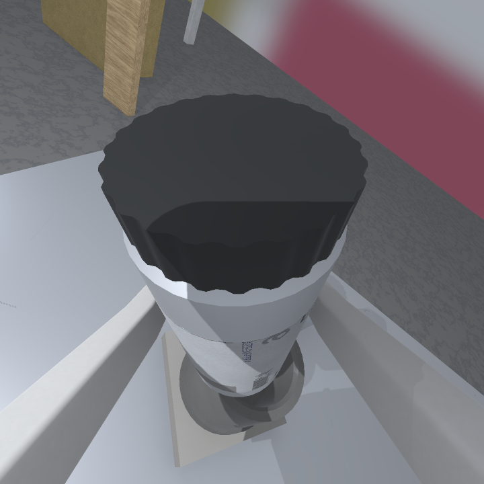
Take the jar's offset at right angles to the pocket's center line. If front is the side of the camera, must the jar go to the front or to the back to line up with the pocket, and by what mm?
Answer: To the back, 13.3 mm.

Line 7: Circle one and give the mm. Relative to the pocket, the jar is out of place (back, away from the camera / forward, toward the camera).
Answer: Forward, toward the camera, 13.3 mm

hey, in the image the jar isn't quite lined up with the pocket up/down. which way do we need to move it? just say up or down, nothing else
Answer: down

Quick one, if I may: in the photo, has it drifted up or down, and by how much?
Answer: Up, 10.7 mm

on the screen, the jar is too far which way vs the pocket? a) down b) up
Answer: b

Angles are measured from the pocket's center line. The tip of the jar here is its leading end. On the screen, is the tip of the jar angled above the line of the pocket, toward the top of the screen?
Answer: No

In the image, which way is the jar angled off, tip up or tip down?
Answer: Tip down

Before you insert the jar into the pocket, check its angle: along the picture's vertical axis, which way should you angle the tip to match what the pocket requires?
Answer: Up

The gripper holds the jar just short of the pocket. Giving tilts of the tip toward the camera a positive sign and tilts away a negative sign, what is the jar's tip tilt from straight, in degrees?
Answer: -22°
